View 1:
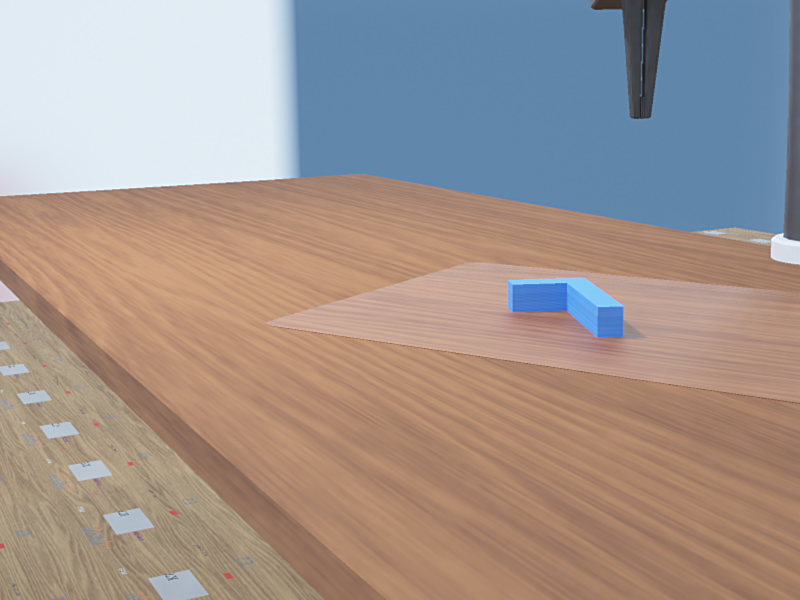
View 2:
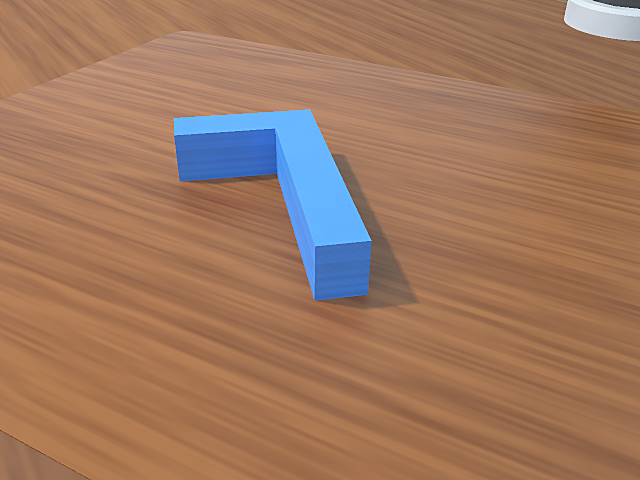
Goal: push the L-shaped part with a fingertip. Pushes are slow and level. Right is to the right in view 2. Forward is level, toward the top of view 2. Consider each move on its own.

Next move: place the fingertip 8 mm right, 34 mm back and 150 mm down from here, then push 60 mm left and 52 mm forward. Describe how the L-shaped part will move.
It slides, and turns clockwise by about 15° (seen from above).

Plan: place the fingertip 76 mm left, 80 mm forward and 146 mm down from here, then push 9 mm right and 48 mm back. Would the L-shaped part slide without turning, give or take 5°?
No.

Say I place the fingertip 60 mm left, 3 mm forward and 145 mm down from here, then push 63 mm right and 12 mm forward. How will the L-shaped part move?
It slides, and turns counterclockwise by about 25° (seen from above).

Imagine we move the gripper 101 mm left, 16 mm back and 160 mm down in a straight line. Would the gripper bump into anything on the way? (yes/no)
yes

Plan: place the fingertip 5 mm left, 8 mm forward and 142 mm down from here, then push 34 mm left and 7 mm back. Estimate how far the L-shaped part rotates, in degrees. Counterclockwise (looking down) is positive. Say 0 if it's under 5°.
-15

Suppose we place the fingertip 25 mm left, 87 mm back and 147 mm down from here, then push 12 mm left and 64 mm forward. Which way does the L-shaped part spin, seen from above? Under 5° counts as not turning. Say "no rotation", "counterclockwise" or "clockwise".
no rotation
